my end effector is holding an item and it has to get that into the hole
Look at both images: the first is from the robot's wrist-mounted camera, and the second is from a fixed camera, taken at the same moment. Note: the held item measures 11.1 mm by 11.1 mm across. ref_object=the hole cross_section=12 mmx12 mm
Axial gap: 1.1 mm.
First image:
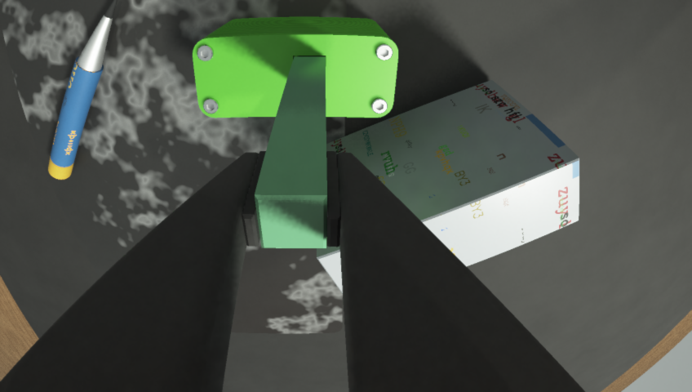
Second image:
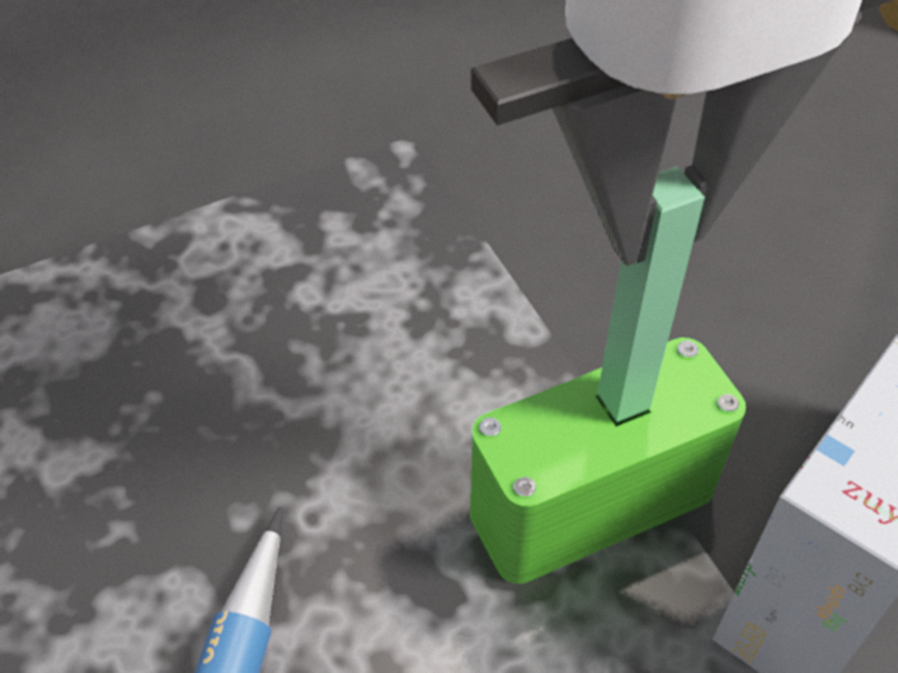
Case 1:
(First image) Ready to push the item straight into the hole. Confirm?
Yes. It's lined up and straight, so slide it straight in.
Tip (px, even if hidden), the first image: (309, 70)
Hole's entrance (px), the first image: (309, 71)
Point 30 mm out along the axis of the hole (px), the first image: (305, 99)
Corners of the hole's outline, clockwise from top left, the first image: (292, 55), (326, 55), (325, 86), (293, 86)
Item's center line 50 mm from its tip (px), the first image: (302, 129)
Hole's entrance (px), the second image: (623, 404)
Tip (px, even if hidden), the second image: (623, 400)
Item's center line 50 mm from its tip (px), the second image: (648, 288)
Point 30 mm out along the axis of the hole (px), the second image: (637, 340)
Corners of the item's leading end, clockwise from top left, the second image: (599, 393), (629, 381), (647, 408), (617, 420)
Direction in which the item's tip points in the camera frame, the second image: [0.00, 0.61, 0.79]
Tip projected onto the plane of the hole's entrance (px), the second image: (623, 403)
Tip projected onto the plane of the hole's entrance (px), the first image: (309, 70)

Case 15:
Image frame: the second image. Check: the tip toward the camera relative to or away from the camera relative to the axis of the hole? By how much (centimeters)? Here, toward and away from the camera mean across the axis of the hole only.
Away, 0.04 cm

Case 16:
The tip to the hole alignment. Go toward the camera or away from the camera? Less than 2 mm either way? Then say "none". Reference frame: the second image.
none
